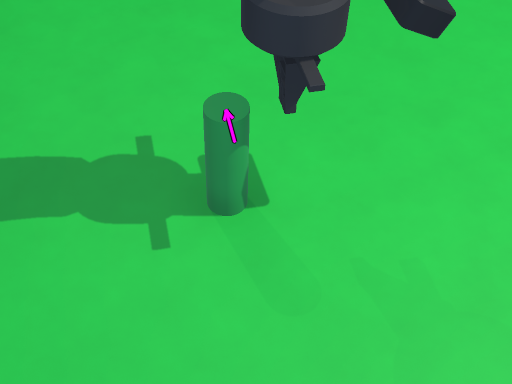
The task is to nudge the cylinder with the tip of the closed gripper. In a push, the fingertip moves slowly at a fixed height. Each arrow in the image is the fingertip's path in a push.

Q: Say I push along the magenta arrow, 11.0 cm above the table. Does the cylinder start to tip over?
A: Yes.

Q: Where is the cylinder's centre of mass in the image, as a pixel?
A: (226, 157)
